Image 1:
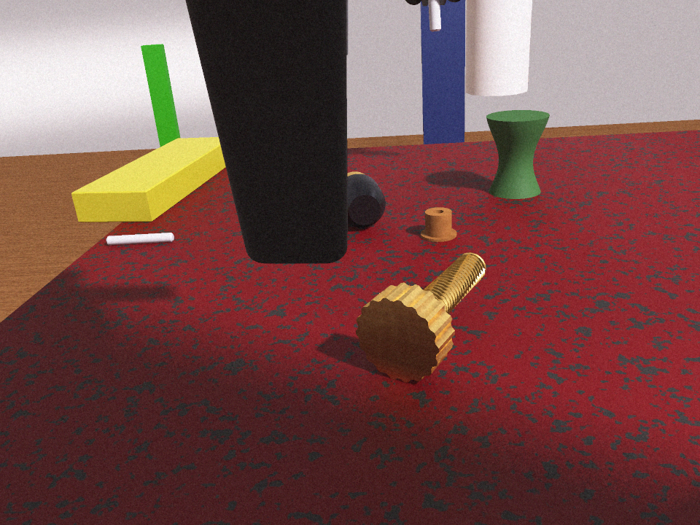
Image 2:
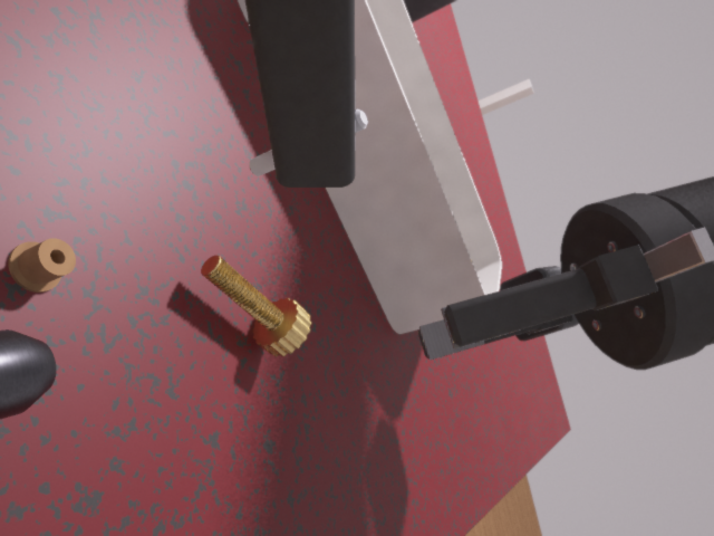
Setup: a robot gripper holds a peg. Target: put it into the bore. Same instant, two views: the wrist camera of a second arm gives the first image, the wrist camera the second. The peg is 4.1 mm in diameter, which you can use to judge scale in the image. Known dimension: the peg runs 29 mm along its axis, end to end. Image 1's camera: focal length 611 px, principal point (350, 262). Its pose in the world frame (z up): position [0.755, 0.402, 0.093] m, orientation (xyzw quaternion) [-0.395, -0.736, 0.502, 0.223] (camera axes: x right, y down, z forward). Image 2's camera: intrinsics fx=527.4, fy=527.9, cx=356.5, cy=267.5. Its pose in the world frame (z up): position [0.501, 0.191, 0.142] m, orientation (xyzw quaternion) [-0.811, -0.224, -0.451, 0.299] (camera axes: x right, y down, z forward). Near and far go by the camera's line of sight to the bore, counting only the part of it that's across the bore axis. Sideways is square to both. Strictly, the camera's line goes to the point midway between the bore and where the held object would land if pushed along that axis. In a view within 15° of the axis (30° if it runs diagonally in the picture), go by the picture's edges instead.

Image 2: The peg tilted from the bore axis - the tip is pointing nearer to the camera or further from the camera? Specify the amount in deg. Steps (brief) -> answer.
Tip at (253, 168)
20 mm back along its center line: (325, 135)
If it were straight, that would be at (328, 134)
The difference has a component of 2.6 px nearer to the camera
At about 1.83 px/mm, that's 2.6 / 1.83 = 1.4 mm
Its back end leans asin(1.4 / 20) = 4° that way, so its tip points further from the camera
=> 4° further
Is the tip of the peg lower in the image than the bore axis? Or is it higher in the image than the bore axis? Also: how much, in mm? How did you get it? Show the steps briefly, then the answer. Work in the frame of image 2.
Tip at (253, 168), bore at (57, 256)
Gap along the axis ≈ 69.0 mm
Pushed straight in, it lands at (60, 258)
Its miss has a component of 2.0 px toward the bottom of the picture
Scale that way ≈ 3.73 px/mm
Offset = 2.0 / 3.73 = 0.5 mm
=> 0.5 mm lower
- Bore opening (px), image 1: (438, 211)
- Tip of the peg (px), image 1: (435, 31)
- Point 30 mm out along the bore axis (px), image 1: (437, 138)
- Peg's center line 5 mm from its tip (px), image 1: (434, 16)
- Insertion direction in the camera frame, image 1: [0.07, 0.92, 0.40]
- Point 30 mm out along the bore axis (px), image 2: (131, 222)
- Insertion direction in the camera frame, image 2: [-0.86, 0.28, 0.41]
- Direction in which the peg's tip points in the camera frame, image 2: [-0.84, 0.26, 0.48]
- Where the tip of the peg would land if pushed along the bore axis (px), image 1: (437, 212)
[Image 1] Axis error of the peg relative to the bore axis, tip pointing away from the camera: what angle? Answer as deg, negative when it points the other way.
-3
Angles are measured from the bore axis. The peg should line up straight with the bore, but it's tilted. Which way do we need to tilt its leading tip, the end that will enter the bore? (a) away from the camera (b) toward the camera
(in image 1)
a
